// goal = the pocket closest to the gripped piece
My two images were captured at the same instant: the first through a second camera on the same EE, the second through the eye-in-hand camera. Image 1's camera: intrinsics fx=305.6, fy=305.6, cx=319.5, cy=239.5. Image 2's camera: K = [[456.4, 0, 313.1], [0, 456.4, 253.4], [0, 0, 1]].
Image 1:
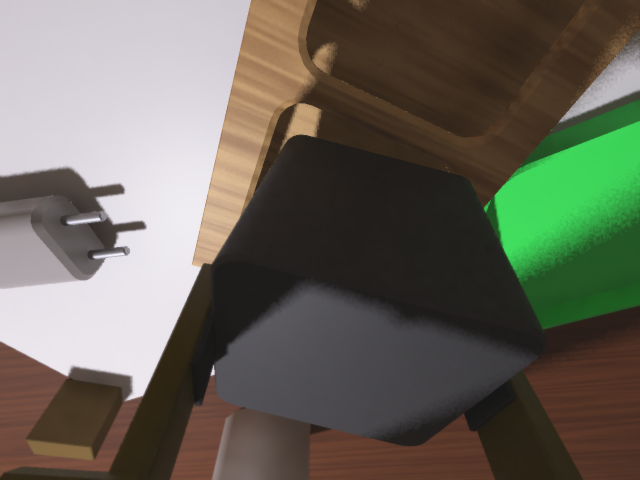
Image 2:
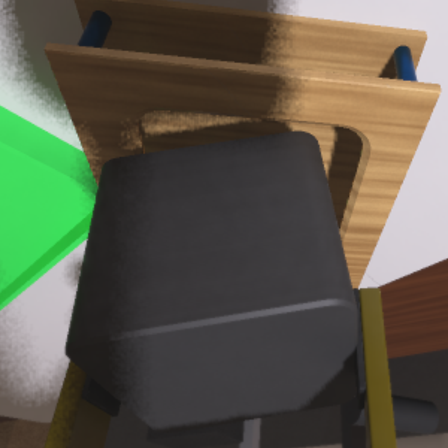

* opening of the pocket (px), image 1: (338, 215)
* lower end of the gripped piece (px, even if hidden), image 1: (356, 230)
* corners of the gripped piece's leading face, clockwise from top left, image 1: (288, 132), (476, 181), (403, 300), (269, 266)
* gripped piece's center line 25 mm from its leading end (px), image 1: (351, 284)
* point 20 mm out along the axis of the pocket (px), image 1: (341, 251)
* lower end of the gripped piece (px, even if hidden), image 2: (230, 217)
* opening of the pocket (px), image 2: (251, 199)
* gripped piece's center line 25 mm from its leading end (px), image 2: (233, 284)
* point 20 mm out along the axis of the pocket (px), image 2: (247, 252)
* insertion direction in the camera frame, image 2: [-0.01, -0.83, 0.55]
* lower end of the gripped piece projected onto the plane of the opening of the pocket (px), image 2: (232, 199)
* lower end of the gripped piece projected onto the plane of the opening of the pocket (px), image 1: (354, 219)
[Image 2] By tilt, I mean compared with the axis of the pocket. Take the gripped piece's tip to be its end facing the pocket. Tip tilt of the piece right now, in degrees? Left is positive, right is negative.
+7°
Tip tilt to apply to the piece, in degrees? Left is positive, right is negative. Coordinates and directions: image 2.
-7°
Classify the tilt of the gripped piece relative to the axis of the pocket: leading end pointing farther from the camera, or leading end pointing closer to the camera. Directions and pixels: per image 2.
farther
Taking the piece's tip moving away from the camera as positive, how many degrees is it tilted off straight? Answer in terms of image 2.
5°
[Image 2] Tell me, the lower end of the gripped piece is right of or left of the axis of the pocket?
left
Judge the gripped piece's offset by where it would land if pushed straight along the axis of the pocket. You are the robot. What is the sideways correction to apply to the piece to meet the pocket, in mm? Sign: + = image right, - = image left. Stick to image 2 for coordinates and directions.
+5.9 mm
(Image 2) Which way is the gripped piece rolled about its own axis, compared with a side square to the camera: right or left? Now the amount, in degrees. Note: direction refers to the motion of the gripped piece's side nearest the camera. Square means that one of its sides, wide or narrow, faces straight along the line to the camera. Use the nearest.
11° left
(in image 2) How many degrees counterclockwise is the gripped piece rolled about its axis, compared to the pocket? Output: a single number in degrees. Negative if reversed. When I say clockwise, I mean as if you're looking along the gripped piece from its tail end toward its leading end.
11
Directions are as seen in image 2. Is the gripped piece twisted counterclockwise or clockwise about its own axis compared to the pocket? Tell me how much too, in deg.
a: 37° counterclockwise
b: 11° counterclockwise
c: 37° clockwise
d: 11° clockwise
b
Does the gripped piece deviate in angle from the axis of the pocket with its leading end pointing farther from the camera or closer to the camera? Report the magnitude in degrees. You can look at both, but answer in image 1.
0°
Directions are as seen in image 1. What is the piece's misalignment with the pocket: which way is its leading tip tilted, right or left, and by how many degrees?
Right, 9 degrees
